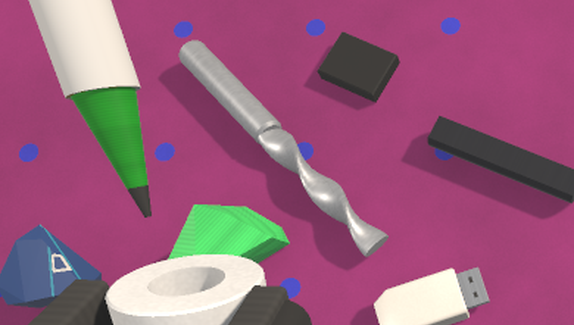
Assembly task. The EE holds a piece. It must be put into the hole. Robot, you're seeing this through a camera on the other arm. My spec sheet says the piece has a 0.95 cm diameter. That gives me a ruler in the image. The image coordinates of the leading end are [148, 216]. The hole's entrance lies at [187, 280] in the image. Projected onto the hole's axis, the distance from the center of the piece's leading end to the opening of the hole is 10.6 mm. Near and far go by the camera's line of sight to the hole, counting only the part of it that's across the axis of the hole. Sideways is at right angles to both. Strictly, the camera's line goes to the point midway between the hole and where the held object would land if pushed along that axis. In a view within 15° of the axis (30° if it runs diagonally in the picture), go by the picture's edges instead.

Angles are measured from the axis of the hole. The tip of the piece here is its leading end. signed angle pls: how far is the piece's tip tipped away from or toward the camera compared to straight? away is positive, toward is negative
-16°
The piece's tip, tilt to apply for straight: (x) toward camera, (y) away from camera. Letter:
y
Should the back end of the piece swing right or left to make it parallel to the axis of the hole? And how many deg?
right, 4°
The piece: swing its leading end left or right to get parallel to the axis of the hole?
left
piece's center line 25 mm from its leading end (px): [84, 37]
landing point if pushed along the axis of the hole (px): [166, 282]
